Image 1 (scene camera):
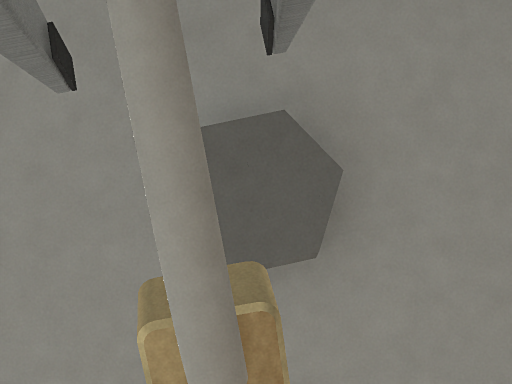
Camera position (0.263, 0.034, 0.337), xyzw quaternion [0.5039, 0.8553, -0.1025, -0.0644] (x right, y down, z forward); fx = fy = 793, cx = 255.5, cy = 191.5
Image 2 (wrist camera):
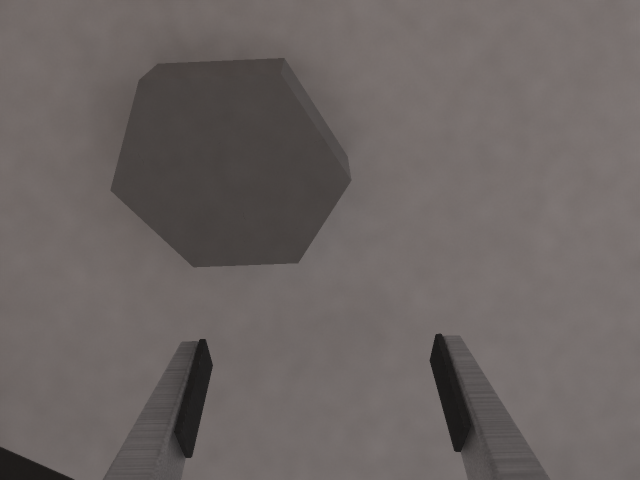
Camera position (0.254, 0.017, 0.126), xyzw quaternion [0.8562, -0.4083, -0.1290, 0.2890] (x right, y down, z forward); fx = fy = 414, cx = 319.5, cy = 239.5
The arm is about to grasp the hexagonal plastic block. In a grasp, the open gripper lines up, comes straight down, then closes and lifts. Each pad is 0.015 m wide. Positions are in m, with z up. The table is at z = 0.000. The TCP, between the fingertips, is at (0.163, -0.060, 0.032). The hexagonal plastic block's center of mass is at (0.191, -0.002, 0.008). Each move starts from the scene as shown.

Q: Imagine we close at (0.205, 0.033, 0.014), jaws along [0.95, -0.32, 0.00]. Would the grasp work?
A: No.

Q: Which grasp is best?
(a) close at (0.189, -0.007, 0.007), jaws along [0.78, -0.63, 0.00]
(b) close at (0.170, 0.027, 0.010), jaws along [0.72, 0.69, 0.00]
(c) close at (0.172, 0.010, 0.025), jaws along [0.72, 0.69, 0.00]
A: (a)

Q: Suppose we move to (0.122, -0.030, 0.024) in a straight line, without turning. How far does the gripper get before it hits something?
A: All the way

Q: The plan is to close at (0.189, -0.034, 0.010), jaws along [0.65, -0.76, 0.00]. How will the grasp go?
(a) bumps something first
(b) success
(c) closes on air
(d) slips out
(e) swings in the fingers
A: a

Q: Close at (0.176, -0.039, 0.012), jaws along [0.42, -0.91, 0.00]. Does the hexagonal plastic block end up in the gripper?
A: No

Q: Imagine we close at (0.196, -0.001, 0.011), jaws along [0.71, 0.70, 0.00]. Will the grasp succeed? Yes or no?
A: Yes

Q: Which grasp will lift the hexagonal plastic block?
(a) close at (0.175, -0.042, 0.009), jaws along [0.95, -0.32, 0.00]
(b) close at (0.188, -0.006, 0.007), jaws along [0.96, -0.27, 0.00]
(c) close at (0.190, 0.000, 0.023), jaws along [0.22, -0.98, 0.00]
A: (b)

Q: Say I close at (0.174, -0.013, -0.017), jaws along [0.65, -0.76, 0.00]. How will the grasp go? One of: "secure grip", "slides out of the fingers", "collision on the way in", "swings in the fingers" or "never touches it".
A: collision on the way in

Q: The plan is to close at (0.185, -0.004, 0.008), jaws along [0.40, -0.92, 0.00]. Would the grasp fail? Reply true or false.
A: false

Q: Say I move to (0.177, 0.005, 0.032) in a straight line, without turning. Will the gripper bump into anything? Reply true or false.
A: false
